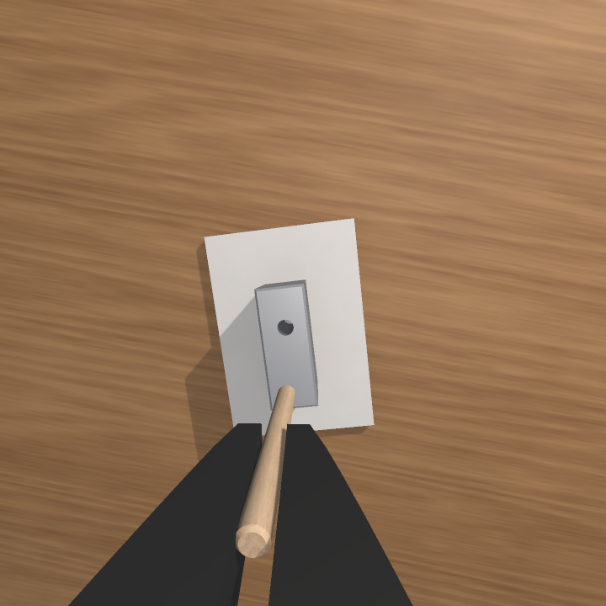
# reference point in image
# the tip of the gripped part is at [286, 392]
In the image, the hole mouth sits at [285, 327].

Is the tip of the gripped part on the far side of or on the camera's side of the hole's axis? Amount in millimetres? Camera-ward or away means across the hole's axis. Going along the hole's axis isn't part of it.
18.7 mm to the far side

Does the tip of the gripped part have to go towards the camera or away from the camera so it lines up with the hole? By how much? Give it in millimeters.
18.7 mm towards

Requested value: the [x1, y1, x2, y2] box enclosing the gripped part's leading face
[280, 386, 293, 399]

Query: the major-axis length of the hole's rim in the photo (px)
16

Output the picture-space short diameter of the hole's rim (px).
16

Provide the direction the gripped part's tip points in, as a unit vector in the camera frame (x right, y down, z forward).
[0.04, -0.13, 0.99]

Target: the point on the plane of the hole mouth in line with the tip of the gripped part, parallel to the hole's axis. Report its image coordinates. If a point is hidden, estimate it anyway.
[291, 368]

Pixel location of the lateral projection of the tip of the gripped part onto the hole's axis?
[278, 343]
